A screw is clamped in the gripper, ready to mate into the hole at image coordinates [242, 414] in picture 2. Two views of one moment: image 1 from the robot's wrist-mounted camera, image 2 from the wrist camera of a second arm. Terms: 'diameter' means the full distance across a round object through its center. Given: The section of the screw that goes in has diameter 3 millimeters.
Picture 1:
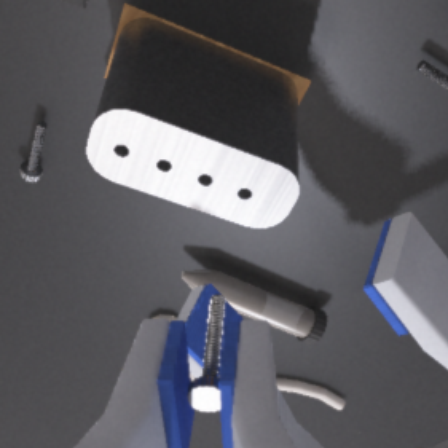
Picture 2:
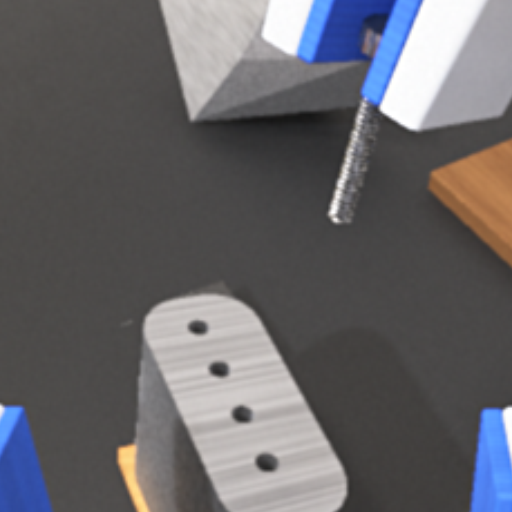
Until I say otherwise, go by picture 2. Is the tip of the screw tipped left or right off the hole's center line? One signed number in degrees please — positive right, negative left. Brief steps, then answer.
Tip at (340, 217)
10 mm back along its center line: (360, 149)
If it were straight, that would be at (357, 151)
The difference has a component of 2.1 px right
At about 8.2 px/mm, that's 2.1 / 8.2 = 0.3 mm
Its tail end leans asin(0.3 / 10) = 2° that way, so its tip points left
Final answer: -2
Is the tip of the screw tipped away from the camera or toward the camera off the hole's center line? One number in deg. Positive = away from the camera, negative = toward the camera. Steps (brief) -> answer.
If it were straight, the screw would be seen about 55° from end-on
It's seen about 58° from end-on
Its tail end leans 58 - 55 = 3° away from the camera, so its tip points toward the camera
Final answer: -3
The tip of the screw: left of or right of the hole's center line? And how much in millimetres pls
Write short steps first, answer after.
Tip at (340, 217), hole at (242, 414)
Gap along the axis ≈ 41.9 mm
Pushed straight in, it lands at (286, 424)
Its miss has a component of 44.7 px right
Scale that way ≈ 6.12 px/mm
Offset = 44.7 / 6.12 = 7.3 mm
Final answer: right, 7.3 mm
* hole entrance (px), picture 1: (205, 180)
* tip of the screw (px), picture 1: (218, 298)
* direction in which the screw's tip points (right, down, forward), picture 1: [0.04, -0.76, 0.65]
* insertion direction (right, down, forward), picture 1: [0.03, -0.80, 0.60]
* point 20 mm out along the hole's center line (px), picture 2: (260, 326)
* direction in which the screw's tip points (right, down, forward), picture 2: [-0.22, 0.66, 0.71]
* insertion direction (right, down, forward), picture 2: [-0.19, 0.63, 0.75]
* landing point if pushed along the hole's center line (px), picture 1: (229, 166)
